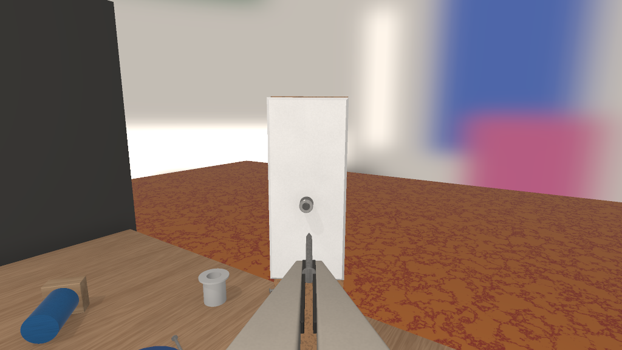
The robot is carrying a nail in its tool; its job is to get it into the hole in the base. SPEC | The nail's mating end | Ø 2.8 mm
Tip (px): [309, 233]
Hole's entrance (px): [306, 206]
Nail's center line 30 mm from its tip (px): [309, 268]
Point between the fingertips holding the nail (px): [309, 264]
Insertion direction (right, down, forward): [0.03, -0.18, 0.98]
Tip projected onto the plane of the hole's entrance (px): [310, 218]
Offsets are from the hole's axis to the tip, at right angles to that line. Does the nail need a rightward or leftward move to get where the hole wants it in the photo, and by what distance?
Leftward, 3 mm
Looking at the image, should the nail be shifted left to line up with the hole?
Yes
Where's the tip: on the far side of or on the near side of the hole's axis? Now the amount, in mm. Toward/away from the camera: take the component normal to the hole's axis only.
Far side, 6 mm
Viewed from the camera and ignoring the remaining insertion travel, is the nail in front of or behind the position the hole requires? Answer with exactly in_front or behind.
behind
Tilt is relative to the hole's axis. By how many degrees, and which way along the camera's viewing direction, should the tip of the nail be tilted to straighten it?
6° away from the camera
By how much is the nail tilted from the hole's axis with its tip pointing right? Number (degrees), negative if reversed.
-3
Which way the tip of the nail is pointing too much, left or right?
It points too much to the left.
